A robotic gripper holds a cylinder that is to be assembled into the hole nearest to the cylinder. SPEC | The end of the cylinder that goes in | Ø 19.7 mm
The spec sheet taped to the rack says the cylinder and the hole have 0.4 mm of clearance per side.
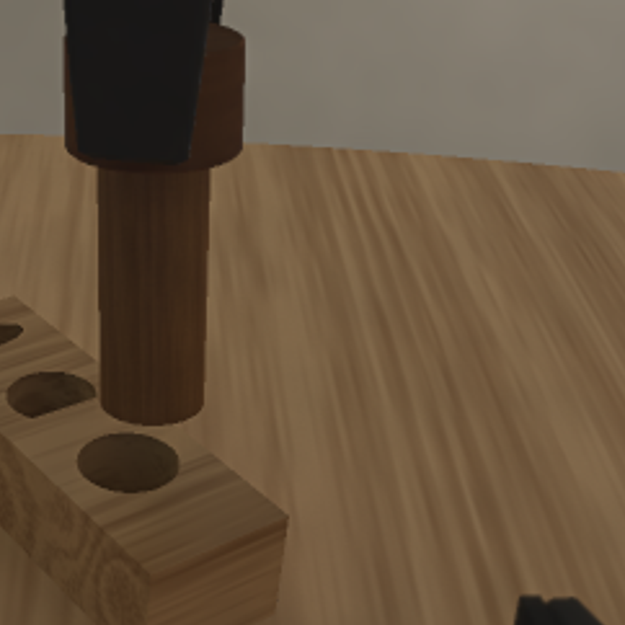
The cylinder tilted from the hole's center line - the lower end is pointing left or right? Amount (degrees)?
2.3° right

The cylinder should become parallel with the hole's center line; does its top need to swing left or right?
right

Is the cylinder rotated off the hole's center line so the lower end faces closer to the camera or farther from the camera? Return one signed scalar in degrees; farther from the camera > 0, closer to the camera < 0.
-4.1

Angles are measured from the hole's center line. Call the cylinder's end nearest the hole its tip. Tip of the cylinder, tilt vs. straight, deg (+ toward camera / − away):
4.1°

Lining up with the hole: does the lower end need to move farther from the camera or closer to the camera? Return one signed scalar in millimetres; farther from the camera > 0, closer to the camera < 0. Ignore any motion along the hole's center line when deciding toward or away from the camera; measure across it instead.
+2.8

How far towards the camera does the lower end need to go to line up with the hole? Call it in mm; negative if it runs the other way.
-2.8

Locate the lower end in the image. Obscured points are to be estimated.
[151, 400]

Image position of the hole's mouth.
[128, 461]

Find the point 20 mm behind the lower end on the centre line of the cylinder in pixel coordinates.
[152, 304]

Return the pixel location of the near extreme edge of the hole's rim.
[126, 492]

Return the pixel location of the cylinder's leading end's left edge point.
[99, 399]

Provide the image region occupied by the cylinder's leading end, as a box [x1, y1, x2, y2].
[100, 376, 203, 426]

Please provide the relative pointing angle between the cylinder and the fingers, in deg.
4.7

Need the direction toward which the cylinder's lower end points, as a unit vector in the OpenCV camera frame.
[0.01, 0.84, 0.54]

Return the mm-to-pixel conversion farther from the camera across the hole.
2.9

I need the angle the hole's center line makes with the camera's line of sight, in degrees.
54.6

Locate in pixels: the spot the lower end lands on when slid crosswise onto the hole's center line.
[131, 391]

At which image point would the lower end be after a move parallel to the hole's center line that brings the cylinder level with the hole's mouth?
[147, 471]

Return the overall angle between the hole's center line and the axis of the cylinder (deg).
4.7
